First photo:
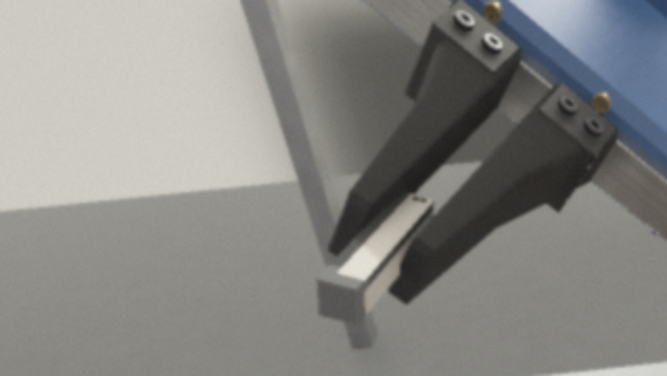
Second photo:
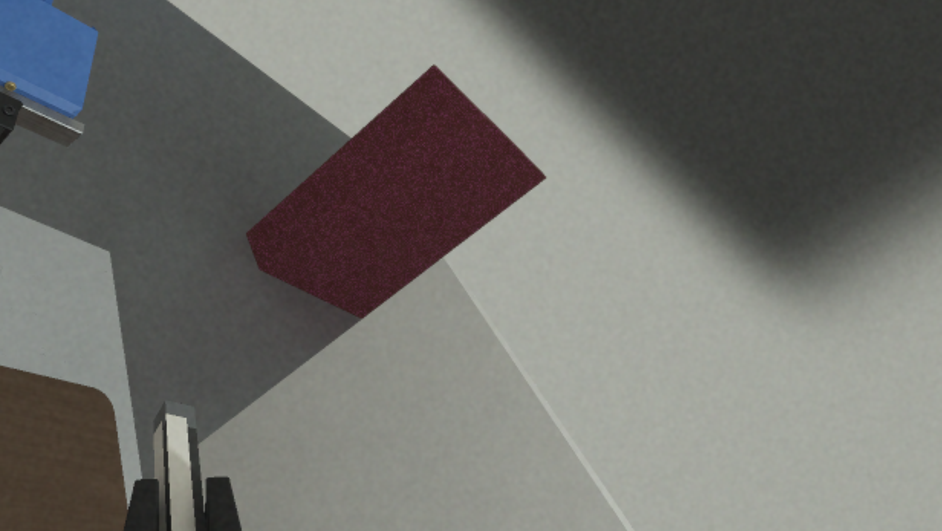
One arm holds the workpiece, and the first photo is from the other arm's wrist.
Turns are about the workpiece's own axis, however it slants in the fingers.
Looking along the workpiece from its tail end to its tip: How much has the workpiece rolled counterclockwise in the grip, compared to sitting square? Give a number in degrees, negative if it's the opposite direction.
-23.5

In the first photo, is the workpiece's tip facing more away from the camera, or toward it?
Toward

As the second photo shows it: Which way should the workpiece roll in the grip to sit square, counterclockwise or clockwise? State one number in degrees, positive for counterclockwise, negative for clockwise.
23.5
